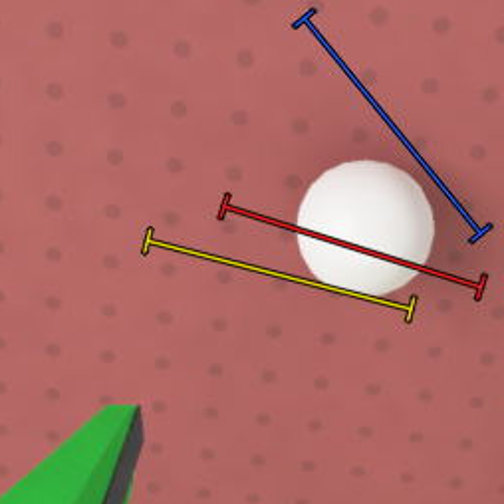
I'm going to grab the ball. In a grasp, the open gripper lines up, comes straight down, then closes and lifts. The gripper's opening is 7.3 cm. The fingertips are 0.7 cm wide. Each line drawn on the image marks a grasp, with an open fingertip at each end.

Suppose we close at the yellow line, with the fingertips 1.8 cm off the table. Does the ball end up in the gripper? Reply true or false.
false
